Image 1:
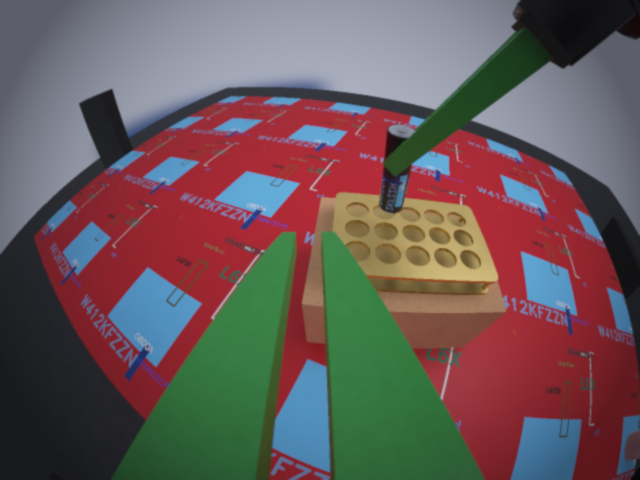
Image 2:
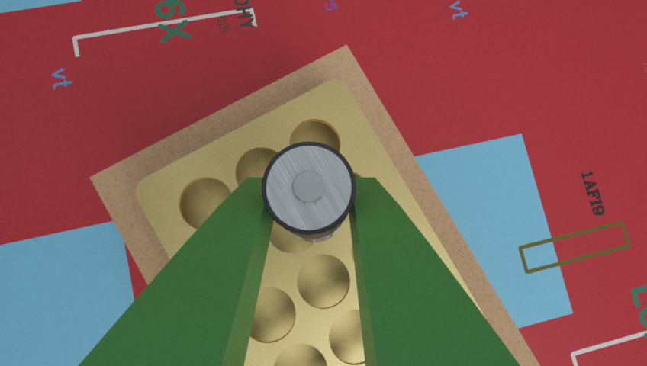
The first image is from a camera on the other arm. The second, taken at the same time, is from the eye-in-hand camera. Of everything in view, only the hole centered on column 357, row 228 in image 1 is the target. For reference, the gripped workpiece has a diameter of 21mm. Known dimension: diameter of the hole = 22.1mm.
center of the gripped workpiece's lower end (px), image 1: [390, 205]
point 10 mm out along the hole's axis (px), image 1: [358, 220]
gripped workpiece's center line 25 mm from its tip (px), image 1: [394, 182]
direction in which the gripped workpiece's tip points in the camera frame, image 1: [0.09, 0.63, 0.77]
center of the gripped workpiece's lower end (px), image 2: [314, 214]
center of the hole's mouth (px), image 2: [261, 173]
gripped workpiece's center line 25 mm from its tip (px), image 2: [313, 207]
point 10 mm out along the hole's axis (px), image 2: [261, 168]
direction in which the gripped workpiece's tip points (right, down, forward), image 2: [0.00, 0.15, 0.99]
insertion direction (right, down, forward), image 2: [-0.10, 0.14, 0.98]
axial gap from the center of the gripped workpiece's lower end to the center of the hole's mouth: 23 mm
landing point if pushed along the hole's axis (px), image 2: [310, 218]
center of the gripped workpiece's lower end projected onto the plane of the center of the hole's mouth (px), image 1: [386, 224]
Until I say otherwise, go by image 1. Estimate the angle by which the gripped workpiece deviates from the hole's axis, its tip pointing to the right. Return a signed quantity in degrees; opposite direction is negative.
2
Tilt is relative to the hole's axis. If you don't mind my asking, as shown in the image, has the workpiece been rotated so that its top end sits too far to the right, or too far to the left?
Its top end sits 2° too far to the left.
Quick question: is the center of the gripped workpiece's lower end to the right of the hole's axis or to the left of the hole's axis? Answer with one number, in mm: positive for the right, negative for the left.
25
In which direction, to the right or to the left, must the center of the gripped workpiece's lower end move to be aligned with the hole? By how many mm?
25 mm left
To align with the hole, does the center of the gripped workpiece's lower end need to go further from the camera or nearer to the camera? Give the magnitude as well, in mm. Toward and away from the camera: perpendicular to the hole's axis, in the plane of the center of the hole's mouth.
13 mm nearer
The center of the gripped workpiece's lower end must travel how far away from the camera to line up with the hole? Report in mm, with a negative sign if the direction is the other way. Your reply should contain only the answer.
-13
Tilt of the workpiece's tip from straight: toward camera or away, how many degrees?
Away, 5°
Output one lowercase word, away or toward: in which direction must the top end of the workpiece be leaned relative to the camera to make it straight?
away
